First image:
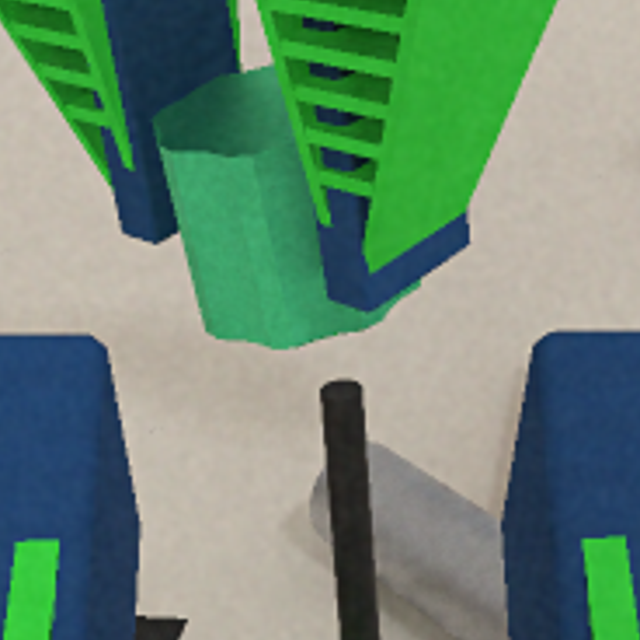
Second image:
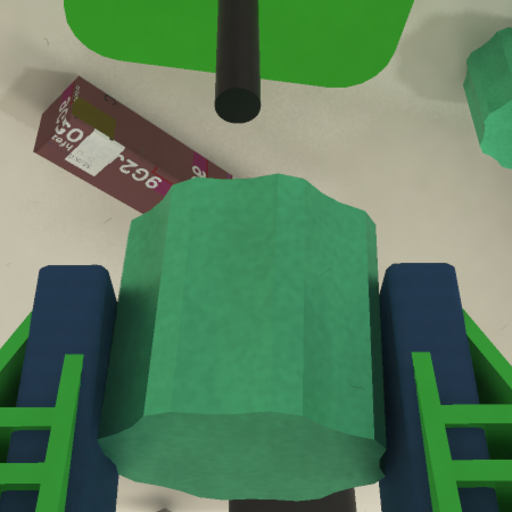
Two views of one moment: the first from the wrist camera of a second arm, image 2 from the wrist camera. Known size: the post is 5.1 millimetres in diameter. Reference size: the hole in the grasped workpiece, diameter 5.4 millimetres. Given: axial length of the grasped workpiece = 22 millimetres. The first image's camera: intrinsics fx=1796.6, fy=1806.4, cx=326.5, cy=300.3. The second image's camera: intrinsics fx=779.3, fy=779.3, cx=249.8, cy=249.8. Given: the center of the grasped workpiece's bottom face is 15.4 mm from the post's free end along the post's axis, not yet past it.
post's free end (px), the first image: (341, 389)
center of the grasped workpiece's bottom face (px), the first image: (309, 291)
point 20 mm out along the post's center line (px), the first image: (329, 232)
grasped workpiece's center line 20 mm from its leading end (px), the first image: (273, 126)
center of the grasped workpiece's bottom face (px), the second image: (254, 247)
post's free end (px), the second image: (237, 106)
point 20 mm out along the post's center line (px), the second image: (237, 246)
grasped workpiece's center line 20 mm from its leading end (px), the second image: (244, 435)
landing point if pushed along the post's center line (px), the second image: (252, 144)
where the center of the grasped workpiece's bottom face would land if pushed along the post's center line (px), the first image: (319, 412)
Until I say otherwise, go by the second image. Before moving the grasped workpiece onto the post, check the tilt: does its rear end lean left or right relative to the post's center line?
left
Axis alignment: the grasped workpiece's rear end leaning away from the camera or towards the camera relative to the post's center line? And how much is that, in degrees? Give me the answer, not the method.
away, 7°
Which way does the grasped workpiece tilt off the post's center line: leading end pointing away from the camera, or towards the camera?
towards
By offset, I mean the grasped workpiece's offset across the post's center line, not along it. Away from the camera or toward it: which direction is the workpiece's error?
Away from the camera.
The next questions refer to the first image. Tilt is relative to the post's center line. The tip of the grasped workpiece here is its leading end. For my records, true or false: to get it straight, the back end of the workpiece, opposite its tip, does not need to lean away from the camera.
False
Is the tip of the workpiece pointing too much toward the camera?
No
